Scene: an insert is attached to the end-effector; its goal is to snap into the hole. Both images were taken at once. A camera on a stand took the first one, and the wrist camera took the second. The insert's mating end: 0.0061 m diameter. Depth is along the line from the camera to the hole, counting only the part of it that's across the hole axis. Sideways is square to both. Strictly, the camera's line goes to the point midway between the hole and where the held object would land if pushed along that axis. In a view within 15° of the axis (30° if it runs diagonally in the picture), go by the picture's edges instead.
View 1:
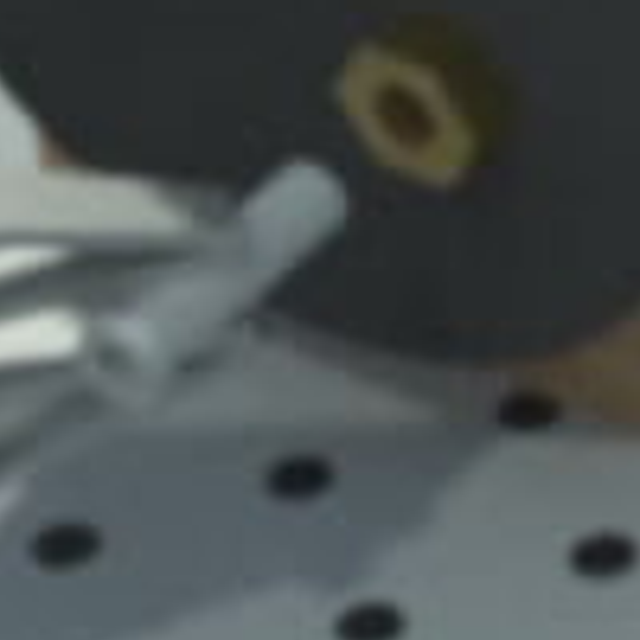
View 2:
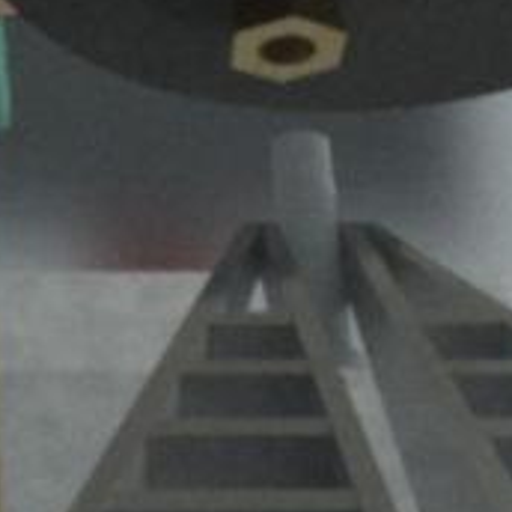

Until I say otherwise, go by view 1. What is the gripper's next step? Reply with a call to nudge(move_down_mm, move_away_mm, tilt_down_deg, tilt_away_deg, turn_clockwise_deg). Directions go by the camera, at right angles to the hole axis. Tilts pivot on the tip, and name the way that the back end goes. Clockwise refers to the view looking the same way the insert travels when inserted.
nudge(0.1, 0.2, 0, 0, 0)
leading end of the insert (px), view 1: (315, 194)
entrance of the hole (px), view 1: (404, 117)
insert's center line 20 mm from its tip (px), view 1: (157, 333)
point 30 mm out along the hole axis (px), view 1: (172, 323)
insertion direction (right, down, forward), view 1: [0.50, -0.56, 0.66]
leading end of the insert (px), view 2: (299, 144)
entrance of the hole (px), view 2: (287, 50)
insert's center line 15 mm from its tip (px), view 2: (314, 280)
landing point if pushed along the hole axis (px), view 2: (289, 50)
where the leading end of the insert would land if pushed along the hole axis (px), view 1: (404, 115)
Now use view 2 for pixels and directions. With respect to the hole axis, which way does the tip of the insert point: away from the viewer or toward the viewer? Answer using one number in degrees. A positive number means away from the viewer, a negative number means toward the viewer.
0
